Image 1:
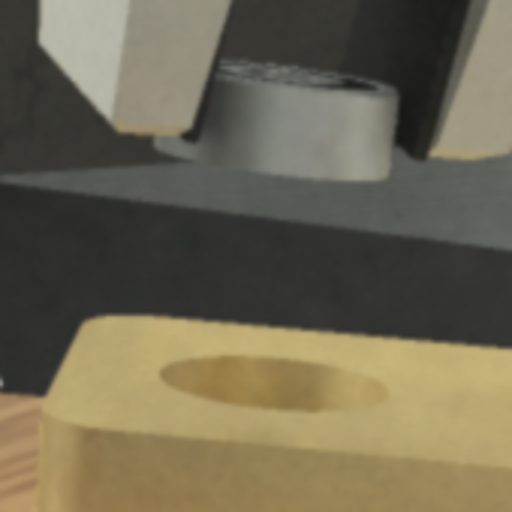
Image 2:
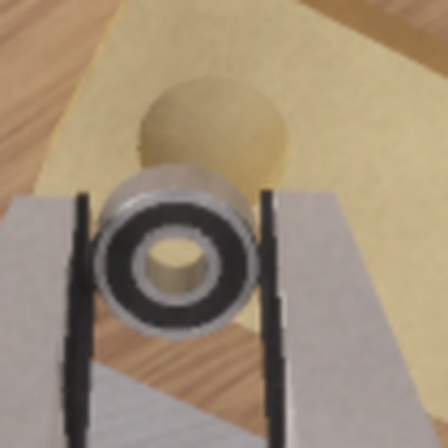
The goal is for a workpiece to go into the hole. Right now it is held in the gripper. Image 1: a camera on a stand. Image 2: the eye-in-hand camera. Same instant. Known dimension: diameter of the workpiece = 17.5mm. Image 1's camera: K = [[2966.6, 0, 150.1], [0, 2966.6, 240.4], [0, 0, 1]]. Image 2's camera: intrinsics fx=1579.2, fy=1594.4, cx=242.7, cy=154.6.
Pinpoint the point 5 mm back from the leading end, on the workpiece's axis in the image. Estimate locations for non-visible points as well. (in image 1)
[280, 94]
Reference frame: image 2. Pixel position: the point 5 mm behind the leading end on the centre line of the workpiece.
[176, 260]
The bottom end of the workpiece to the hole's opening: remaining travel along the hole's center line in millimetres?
17.7 mm
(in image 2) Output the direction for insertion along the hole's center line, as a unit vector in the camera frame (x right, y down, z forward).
[0.03, -0.42, 0.91]
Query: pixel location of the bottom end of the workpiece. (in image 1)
[271, 160]
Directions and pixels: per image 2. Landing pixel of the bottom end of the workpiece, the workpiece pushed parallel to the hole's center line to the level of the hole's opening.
[186, 166]
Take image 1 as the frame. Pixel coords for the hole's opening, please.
[274, 382]
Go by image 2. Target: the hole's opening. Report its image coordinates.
[213, 147]
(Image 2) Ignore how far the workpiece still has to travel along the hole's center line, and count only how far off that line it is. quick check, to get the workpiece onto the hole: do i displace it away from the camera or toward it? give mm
toward the camera, 2.9 mm
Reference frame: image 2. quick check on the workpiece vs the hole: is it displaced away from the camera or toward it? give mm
away from the camera, 2.9 mm
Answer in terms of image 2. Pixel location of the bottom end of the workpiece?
[176, 238]
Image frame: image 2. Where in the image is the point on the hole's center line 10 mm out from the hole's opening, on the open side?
[209, 185]
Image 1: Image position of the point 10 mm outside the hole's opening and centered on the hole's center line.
[285, 255]
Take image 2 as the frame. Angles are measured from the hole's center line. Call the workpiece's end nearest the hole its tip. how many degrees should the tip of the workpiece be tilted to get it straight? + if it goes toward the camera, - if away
+2°
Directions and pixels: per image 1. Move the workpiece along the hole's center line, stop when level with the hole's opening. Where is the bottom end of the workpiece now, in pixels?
[251, 391]
